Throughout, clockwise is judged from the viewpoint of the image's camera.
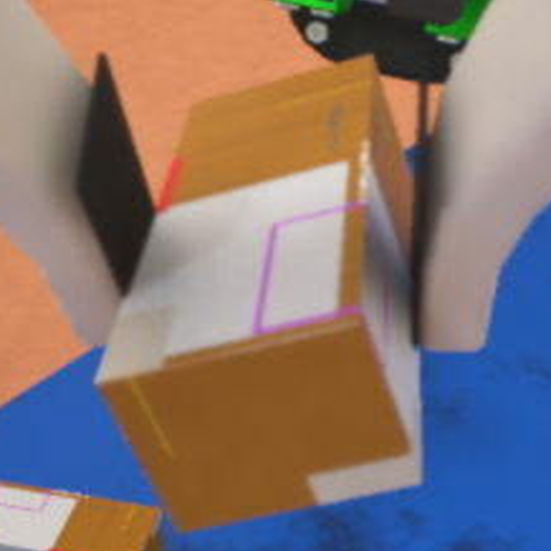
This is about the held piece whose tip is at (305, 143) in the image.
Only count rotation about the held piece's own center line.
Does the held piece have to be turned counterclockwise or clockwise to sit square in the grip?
clockwise
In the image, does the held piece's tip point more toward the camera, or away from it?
away
